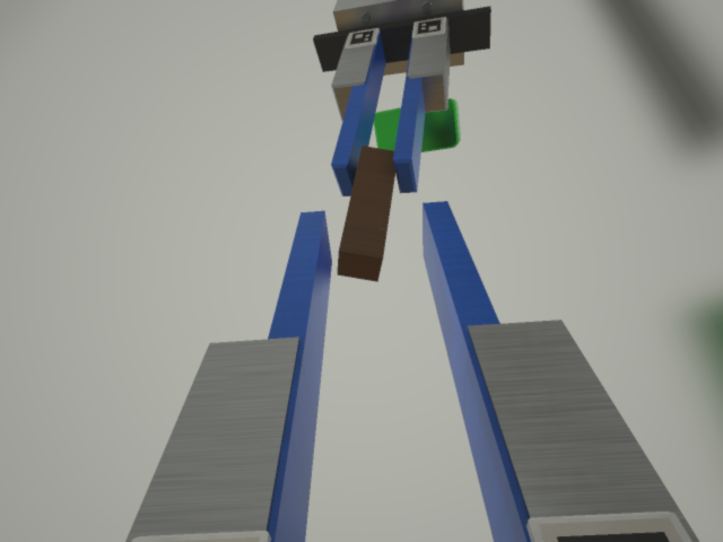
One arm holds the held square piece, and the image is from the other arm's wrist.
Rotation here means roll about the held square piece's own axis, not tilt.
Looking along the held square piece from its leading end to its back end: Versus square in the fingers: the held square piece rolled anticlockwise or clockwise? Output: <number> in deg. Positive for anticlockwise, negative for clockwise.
-18
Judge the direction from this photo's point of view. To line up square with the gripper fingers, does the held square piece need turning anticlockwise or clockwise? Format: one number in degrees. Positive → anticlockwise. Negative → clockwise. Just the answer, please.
18
